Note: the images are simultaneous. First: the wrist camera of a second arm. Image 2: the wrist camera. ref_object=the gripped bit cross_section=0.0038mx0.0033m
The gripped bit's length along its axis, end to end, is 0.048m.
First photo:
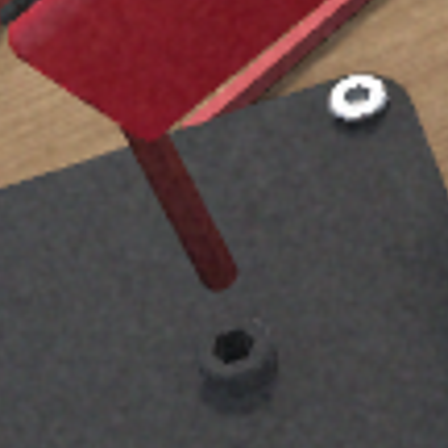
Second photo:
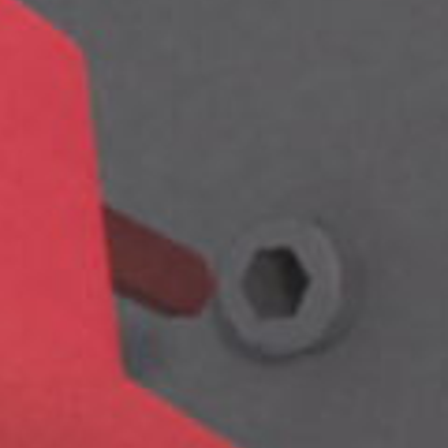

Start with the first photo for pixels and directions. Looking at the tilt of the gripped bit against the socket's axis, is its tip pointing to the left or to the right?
Right
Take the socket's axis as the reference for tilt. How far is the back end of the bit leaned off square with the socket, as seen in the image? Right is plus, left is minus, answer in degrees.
-7°
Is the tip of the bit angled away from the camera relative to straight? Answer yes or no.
no
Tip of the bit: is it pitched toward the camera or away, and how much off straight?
Toward, 9°
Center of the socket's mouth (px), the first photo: x=233, y=345
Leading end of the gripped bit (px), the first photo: x=222, y=280
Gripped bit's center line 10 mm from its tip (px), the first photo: x=183, y=206
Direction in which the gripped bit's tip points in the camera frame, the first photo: [0.39, 0.71, 0.59]
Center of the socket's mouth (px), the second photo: x=274, y=283
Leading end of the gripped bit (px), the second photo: x=187, y=288
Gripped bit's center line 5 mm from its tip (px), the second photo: x=139, y=264
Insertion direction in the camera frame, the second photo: [0.67, 0.13, 0.73]
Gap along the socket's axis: 9.8 mm
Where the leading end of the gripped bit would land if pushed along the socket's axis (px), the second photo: x=283, y=299
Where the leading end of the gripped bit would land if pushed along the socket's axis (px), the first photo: x=243, y=342
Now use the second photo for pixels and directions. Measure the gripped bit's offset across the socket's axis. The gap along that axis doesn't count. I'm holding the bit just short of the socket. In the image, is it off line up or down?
down
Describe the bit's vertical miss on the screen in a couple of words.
Too far down
